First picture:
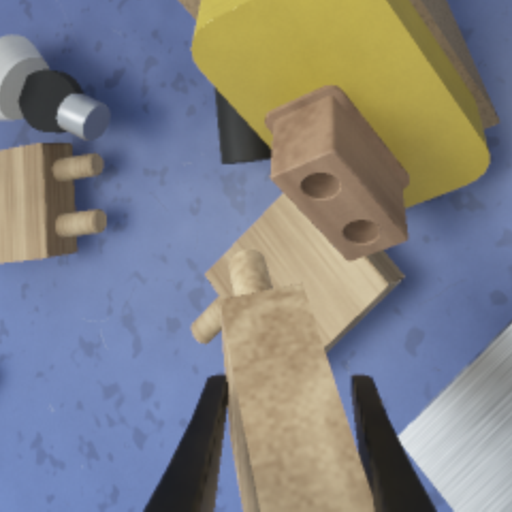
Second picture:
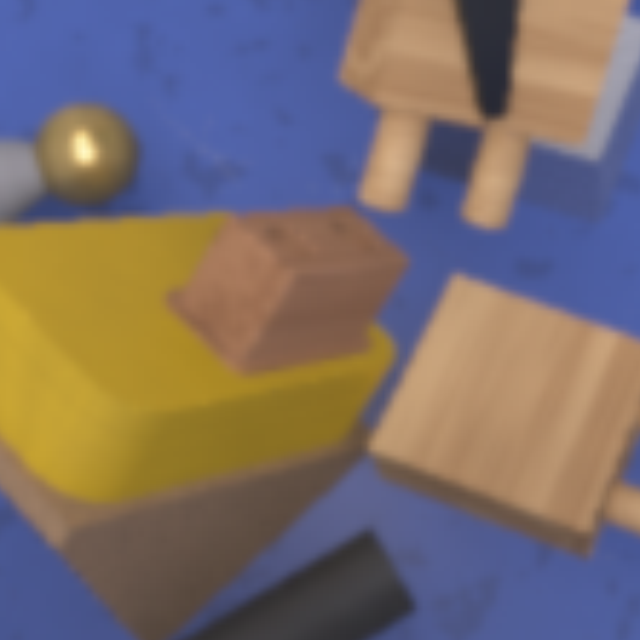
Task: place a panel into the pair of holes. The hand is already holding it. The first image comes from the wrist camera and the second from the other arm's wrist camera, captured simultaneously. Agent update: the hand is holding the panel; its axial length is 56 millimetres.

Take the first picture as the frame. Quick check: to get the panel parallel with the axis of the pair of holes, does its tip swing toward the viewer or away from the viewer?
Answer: toward
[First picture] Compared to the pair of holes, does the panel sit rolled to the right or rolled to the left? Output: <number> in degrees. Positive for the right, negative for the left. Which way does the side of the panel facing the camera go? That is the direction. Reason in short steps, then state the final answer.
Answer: Across its tip, its midline runs from [230, 297] to [265, 290]
Matched to the pair of holes, that would run from [234, 303] to [262, 284]
So it's rolled about 33° to the right
=> 33
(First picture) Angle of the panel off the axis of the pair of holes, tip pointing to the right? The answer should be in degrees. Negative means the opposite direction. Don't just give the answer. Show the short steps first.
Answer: Tip at [248, 294]
30 mm back along its center line: [281, 433]
If it were straight, that would be at [235, 454]
The difference has a component of 46.2 px to the right
At about 6.04 px/mm, that's 46.2 / 6.04 = 7.6 mm
Its tail end leans asin(7.6 / 30) = 15° that way, so its tip points to the left
=> -15
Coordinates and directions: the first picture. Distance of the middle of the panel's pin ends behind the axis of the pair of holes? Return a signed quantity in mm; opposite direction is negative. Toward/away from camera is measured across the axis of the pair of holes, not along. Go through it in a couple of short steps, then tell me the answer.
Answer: The first picture: tip at [248, 294], pair of holes at [341, 210]
The second picture: tip at [432, 214], pair of holes at [323, 237]
Let g be the gap along the axis, d the offset away from the first picture's camera, and s the offset to the right in the first picture
s ≈ -19.0 mm
In the first picture it looks 15.7 mm out along the axis: 0.77 g + 0.64 d + 0.05 s = 15.7
In the second picture it looks 12.1 mm across the axis (right is positive): 0.88 d - 0.48 s = 12.1
Solving: g = 18.8 mm, d = 3.4 mm
=> 3.4
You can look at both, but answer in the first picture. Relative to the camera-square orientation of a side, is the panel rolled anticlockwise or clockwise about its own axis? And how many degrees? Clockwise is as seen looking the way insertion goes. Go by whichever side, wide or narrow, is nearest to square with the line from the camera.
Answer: 7° clockwise
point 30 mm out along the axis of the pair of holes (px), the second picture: [415, 87]
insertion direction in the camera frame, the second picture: [-0.52, 0.82, 0.26]
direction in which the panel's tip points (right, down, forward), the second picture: [-0.28, 0.95, 0.12]
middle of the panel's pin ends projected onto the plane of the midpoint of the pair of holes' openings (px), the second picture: [372, 310]
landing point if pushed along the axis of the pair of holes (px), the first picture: [254, 218]
